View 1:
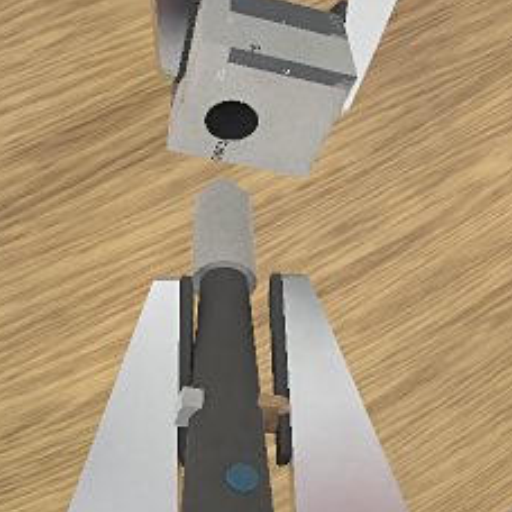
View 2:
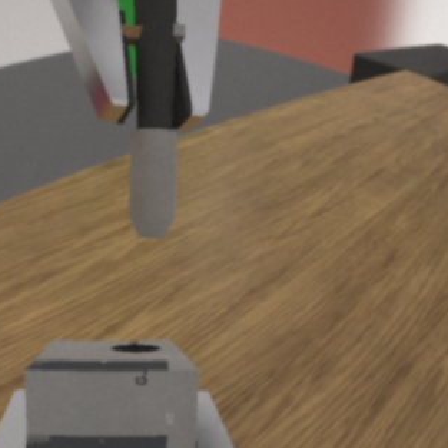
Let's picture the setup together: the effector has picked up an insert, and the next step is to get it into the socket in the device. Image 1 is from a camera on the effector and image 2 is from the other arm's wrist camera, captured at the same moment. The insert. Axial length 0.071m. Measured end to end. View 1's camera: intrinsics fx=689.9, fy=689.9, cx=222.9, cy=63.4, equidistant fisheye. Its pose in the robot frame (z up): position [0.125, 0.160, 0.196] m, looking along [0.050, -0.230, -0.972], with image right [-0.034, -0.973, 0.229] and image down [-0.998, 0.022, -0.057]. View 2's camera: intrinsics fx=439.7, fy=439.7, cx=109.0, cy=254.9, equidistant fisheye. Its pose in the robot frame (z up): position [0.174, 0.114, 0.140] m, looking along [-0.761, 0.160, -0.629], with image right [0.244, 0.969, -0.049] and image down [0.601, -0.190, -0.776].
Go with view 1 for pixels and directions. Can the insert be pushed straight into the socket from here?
Not yet. Tilt the insert's tail end 8° to the far side, pivoting on its tip. Move the insert 1.6 mm right and 4.4 mm to the far side. Then slide it straight in.
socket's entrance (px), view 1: [231, 121]
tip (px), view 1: [222, 191]
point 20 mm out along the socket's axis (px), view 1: [232, 200]
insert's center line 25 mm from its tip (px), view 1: [224, 310]
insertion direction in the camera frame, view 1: [0.00, -0.60, 0.80]
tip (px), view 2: [151, 237]
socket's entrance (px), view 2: [135, 348]
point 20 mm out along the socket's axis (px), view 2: [135, 248]
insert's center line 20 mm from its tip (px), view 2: [154, 134]
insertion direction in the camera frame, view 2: [0.00, 1.00, -0.05]
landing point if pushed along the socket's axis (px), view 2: [151, 351]
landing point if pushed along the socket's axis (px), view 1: [222, 103]
